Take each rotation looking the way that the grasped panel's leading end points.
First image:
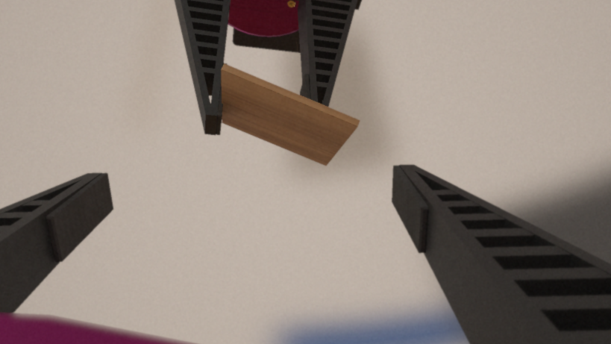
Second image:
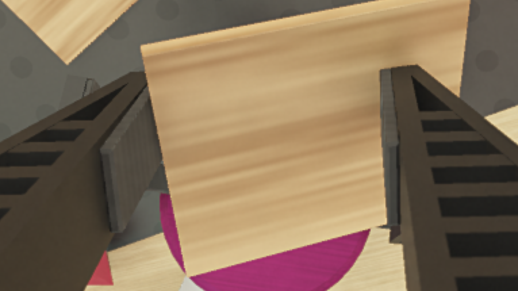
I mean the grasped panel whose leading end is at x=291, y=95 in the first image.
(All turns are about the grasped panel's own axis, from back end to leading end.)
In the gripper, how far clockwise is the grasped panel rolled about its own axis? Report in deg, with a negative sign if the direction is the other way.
-18
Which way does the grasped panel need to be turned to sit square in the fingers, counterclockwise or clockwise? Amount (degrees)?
18° clockwise
